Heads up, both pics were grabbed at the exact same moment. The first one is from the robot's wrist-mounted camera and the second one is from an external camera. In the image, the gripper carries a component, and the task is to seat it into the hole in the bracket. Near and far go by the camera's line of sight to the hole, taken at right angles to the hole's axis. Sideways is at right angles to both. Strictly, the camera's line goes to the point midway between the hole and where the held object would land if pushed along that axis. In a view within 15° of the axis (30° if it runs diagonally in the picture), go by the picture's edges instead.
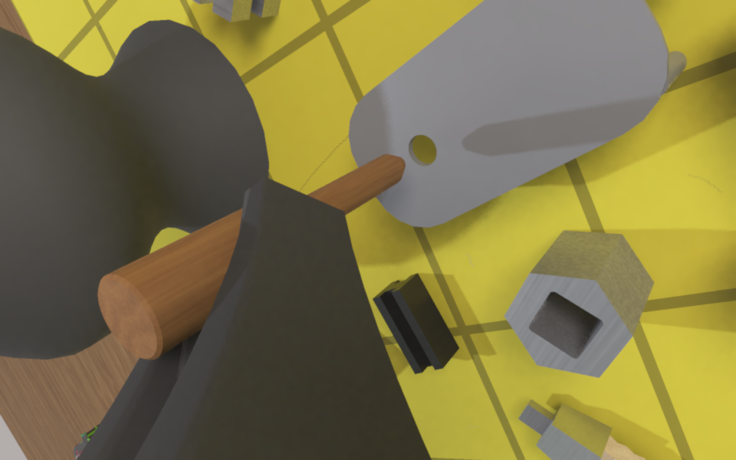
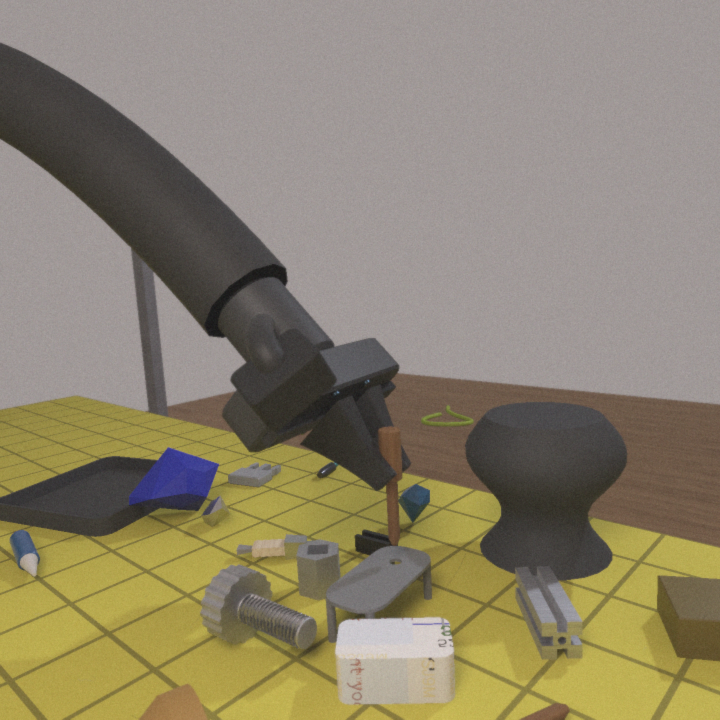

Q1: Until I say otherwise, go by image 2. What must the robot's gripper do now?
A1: It's lined up and straight, so slide it straight in.
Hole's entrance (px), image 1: (422, 150)
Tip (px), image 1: (398, 163)
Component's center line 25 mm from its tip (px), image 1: (331, 202)
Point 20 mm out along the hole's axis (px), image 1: (376, 176)
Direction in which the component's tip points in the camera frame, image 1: [0.55, -0.38, 0.74]
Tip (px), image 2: (394, 544)
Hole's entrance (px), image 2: (395, 561)
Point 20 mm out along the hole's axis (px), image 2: (393, 529)
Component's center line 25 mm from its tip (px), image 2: (392, 503)
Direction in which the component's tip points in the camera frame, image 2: [0.05, 0.99, 0.15]
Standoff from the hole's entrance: 10.8 mm
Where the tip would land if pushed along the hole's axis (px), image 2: (395, 561)
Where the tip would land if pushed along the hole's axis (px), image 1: (422, 150)
